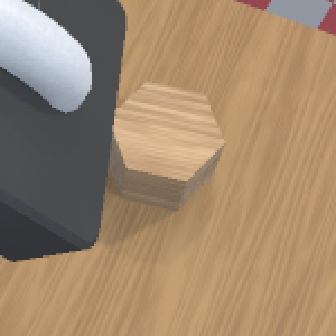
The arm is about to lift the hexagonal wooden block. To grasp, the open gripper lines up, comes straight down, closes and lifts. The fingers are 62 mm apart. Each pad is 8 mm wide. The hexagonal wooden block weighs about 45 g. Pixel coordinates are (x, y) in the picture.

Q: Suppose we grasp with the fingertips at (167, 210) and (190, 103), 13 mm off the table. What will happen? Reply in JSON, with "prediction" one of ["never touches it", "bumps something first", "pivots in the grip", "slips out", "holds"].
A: {"prediction": "holds"}
